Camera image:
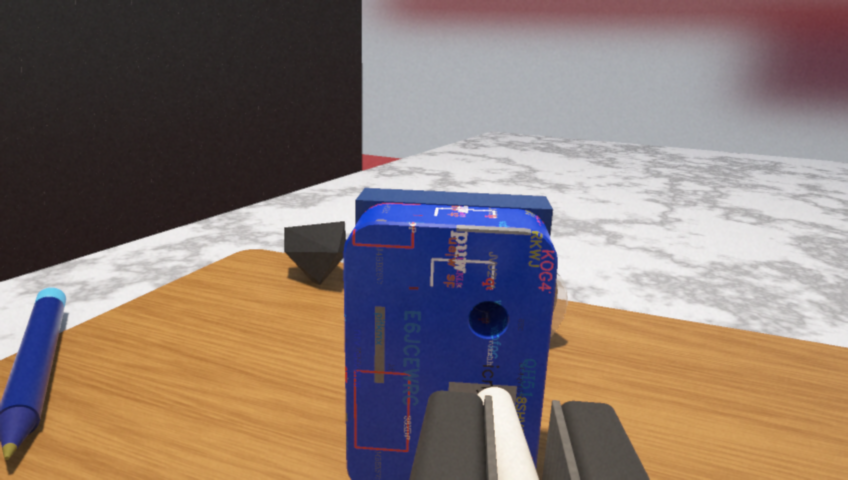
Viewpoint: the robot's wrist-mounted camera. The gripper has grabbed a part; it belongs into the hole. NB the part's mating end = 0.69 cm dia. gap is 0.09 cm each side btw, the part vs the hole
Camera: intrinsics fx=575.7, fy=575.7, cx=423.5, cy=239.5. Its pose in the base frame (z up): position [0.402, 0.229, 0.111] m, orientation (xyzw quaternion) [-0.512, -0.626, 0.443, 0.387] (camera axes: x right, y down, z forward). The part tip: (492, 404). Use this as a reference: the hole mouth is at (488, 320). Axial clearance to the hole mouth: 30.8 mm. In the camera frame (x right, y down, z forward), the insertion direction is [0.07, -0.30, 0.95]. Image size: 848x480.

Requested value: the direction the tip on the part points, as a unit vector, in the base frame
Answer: [-0.97, -0.22, 0.00]

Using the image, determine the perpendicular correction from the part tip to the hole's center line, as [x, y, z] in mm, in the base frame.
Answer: [0.0, 0.1, 1.4]

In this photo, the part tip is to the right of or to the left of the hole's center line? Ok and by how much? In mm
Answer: 0 mm

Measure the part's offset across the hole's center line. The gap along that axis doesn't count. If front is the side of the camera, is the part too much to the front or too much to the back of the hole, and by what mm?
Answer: Too much to the back, 1 mm.

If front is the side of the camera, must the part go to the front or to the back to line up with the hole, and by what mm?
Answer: To the front, 1 mm.
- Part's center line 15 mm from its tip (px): (509, 463)
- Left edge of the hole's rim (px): (468, 321)
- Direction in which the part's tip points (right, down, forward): [-0.05, -0.31, 0.95]
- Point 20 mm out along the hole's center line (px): (491, 365)
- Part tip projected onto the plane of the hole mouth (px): (487, 325)
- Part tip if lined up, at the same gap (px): (494, 397)
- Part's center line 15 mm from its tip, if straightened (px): (496, 462)
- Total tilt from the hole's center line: 7 degrees
